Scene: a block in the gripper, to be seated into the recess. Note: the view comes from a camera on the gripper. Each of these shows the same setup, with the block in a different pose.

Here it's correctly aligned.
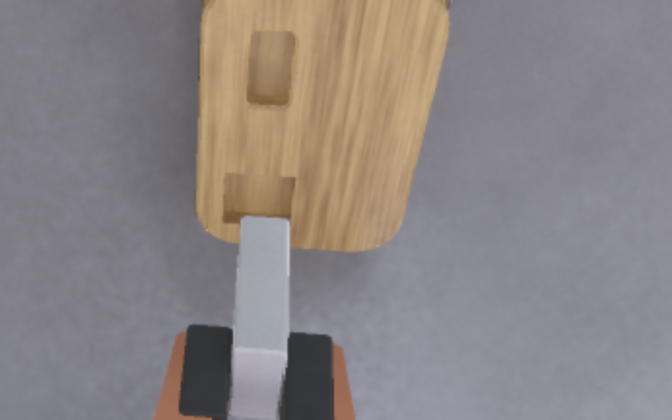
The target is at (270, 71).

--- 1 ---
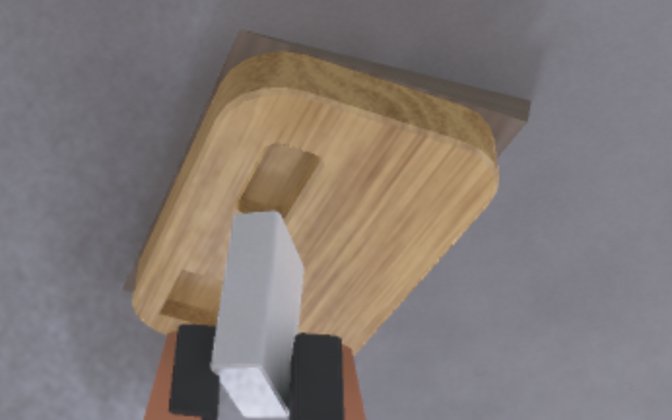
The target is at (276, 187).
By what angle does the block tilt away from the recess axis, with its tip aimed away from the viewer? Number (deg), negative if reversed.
-6
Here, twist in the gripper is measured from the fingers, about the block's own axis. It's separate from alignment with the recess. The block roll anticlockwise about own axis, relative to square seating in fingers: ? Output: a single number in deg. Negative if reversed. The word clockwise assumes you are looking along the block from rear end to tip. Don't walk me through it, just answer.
20
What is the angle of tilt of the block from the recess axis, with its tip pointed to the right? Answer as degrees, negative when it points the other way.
2
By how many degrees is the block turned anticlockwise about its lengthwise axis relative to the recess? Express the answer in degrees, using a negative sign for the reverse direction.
37
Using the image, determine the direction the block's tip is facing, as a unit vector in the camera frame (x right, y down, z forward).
[0.17, -0.82, 0.54]

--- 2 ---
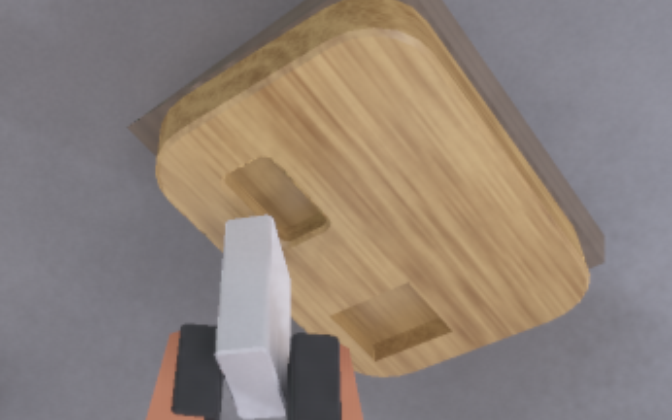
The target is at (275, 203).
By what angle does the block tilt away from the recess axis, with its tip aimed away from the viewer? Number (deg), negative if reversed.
-1
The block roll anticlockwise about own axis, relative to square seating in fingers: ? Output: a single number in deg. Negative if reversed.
16
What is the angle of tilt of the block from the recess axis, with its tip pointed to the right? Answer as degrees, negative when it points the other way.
1
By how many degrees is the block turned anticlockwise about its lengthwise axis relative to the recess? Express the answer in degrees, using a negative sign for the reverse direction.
-24
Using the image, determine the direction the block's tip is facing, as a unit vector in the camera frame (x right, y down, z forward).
[0.12, -0.72, 0.69]

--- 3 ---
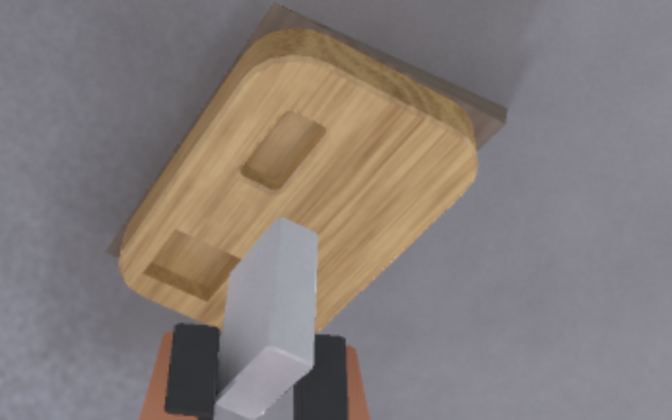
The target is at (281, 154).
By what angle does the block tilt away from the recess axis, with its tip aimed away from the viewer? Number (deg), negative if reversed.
0
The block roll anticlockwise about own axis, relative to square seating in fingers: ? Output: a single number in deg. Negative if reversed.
-27
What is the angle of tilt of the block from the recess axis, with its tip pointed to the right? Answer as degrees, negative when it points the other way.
0
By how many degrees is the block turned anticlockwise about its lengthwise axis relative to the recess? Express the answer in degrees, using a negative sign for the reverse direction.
0
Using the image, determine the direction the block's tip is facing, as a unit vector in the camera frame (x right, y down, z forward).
[0.16, -0.70, 0.70]

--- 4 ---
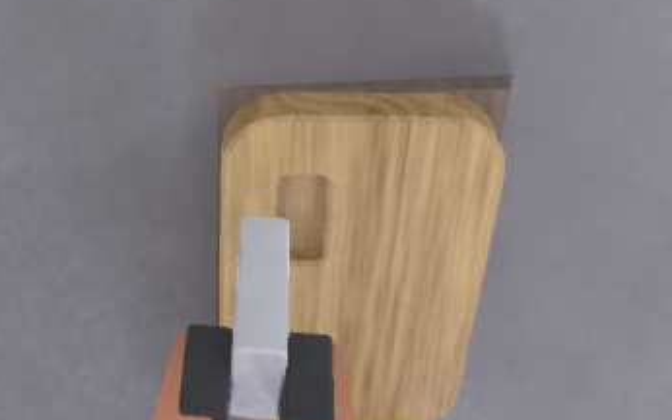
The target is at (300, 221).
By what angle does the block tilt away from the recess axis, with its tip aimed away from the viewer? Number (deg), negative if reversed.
-11
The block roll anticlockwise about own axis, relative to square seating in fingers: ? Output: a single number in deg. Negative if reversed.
0
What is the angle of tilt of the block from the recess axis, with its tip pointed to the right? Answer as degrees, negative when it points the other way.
3
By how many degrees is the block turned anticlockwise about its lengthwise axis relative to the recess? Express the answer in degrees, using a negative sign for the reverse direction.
-2
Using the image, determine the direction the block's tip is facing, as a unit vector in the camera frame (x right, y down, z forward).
[0.12, -0.72, 0.69]

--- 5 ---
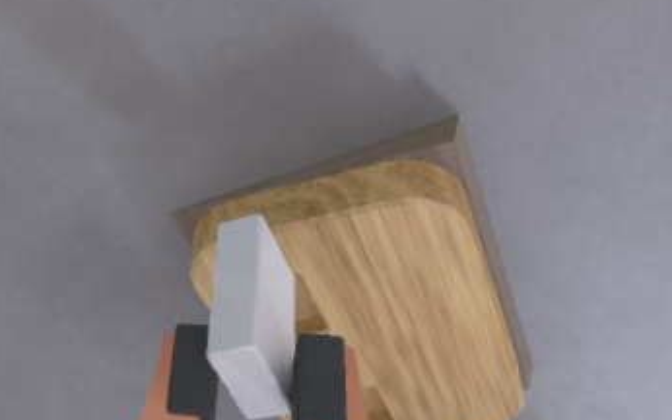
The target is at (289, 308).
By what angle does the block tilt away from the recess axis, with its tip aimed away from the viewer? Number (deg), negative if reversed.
3
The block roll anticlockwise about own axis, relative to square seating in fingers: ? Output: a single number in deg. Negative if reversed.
24
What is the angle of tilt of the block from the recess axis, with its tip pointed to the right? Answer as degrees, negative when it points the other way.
1
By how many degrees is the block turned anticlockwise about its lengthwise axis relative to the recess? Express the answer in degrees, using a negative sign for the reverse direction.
0
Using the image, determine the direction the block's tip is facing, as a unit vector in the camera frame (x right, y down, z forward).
[0.12, -0.72, 0.69]

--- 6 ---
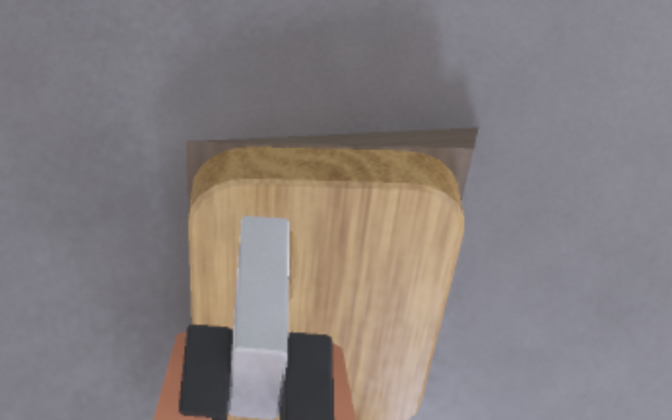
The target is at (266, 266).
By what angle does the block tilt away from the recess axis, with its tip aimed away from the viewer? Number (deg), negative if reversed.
-1
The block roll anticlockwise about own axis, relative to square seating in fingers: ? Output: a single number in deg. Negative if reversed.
0
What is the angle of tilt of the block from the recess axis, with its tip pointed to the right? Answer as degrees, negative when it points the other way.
0
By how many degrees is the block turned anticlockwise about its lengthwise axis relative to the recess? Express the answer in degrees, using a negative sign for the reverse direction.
-2
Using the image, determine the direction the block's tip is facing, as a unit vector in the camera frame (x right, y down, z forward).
[0.12, -0.72, 0.69]
